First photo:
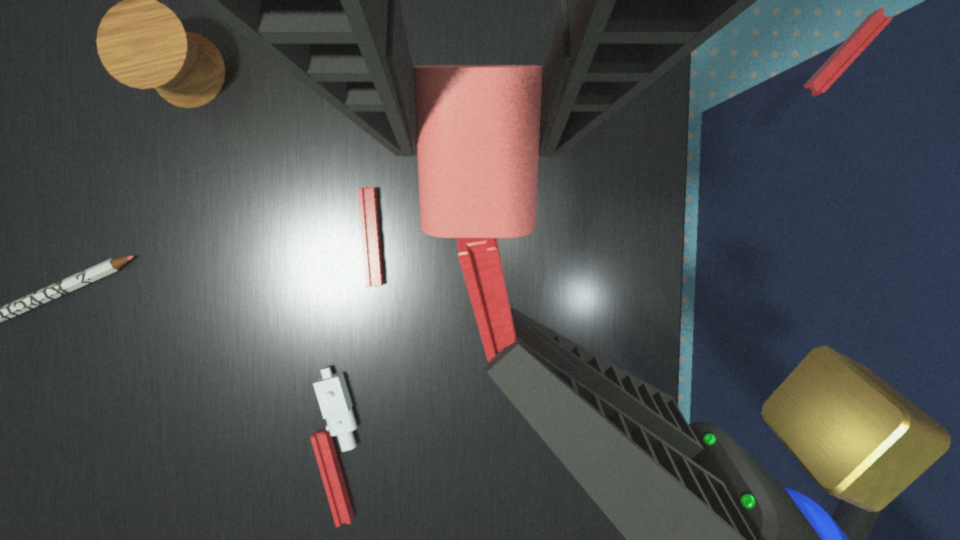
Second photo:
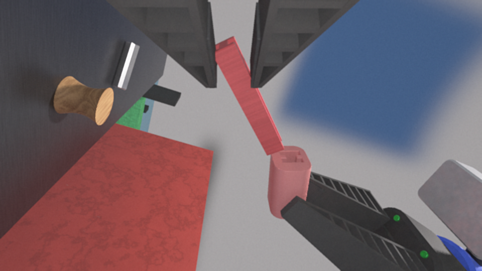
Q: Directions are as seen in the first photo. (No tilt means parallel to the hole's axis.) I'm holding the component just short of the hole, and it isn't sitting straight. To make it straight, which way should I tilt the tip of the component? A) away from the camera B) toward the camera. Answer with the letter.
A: A

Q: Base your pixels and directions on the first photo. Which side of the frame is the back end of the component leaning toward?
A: Right

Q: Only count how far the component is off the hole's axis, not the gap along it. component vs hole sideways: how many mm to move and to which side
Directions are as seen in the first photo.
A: 0.8 mm, left

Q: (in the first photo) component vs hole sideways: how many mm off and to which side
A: 0.8 mm, right

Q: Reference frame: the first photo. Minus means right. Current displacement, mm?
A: -0.8 mm

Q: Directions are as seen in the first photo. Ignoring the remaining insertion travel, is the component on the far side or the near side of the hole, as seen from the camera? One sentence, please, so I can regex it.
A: It is on the far side.

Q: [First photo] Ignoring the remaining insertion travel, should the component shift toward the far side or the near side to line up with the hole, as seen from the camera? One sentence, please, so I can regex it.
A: It should shift toward the near side.

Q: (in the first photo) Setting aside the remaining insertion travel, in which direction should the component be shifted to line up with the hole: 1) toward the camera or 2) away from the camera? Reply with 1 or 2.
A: 1
